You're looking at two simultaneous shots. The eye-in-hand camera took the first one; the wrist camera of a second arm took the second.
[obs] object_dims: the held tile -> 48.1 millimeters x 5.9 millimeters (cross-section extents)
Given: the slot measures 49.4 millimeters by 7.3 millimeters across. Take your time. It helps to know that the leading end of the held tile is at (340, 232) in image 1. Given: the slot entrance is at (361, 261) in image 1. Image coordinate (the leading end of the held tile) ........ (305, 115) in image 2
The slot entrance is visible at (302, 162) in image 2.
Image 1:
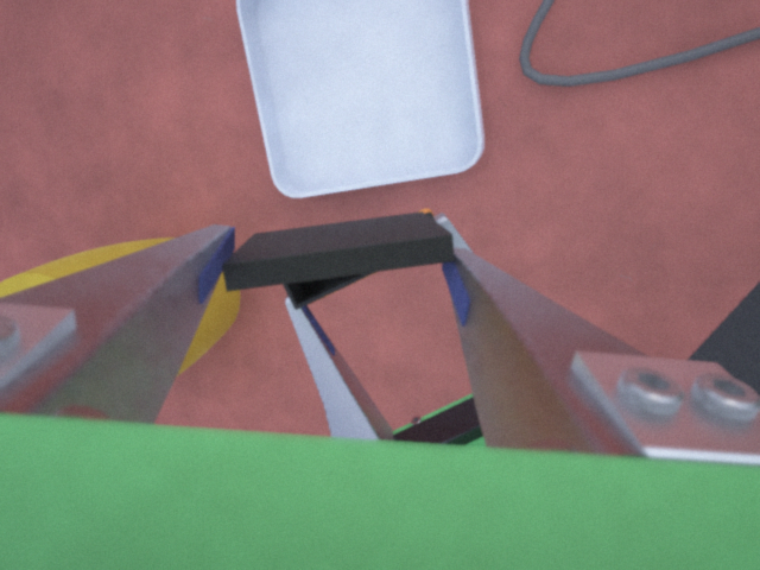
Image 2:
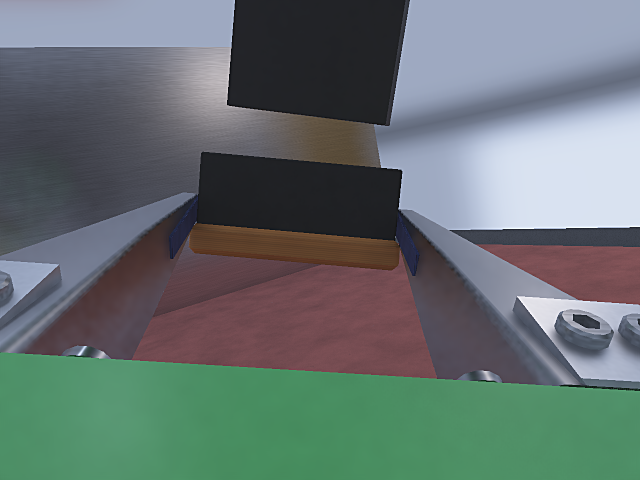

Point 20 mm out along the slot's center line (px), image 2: (309, 85)
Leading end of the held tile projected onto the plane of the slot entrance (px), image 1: (345, 231)
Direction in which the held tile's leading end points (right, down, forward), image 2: [-0.13, 0.96, 0.24]
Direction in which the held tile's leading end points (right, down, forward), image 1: [-0.06, -0.24, 0.97]
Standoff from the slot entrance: 14 mm
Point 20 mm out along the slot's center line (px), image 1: (357, 266)
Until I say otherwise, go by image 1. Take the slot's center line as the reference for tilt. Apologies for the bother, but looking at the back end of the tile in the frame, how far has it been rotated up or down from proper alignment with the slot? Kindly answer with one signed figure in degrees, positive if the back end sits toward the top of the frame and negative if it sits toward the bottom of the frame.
-7°
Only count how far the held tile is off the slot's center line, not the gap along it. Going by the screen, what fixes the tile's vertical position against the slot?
Bring it lower
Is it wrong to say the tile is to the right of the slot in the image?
Yes
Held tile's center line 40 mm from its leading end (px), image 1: (339, 259)
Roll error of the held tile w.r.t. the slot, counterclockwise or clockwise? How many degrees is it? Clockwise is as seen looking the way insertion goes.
Clockwise, 19°
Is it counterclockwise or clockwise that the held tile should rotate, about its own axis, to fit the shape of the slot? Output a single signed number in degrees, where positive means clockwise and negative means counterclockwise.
-19
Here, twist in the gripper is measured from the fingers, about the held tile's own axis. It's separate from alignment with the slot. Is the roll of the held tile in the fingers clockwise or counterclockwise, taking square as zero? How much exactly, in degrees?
Counterclockwise, 13°
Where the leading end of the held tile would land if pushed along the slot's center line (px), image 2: (301, 164)
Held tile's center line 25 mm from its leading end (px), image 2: (316, 21)
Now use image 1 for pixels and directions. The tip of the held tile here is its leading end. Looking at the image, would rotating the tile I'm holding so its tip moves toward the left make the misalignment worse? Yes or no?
Yes
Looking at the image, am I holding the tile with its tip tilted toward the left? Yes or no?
Yes
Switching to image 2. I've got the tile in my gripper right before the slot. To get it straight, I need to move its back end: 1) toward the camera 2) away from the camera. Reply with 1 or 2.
2
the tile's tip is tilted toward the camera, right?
no
